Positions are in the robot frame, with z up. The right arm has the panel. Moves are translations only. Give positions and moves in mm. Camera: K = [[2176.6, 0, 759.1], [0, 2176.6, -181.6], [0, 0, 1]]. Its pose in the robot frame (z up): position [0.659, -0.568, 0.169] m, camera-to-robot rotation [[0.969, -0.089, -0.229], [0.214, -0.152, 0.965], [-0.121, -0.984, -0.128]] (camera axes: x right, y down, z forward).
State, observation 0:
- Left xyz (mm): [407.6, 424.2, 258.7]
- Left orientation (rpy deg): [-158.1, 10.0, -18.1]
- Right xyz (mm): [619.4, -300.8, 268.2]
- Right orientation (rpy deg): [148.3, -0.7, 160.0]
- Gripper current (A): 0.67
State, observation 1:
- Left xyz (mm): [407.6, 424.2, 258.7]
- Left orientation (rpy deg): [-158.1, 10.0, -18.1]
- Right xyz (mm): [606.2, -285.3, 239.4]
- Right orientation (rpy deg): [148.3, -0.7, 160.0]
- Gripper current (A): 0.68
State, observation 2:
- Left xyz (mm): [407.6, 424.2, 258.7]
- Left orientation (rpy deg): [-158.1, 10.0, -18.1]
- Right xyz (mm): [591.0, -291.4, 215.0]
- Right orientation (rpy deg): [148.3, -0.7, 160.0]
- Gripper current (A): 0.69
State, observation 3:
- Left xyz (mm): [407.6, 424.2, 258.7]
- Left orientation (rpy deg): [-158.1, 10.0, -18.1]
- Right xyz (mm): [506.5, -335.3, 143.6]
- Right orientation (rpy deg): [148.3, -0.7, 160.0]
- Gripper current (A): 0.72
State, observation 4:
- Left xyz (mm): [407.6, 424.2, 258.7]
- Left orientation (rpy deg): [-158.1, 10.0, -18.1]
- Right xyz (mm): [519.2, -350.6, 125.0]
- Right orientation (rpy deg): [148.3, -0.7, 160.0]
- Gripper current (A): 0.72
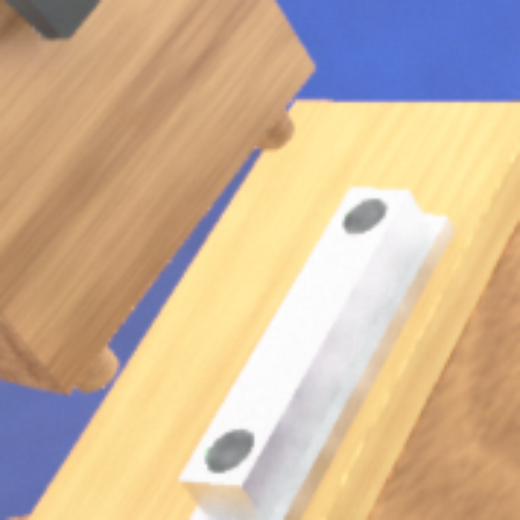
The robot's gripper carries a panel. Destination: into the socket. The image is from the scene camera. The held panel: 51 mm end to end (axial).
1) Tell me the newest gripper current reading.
0.72 A
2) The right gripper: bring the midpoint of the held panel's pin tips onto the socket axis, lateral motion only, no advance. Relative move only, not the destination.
[4.0, 3.4, 2.4]
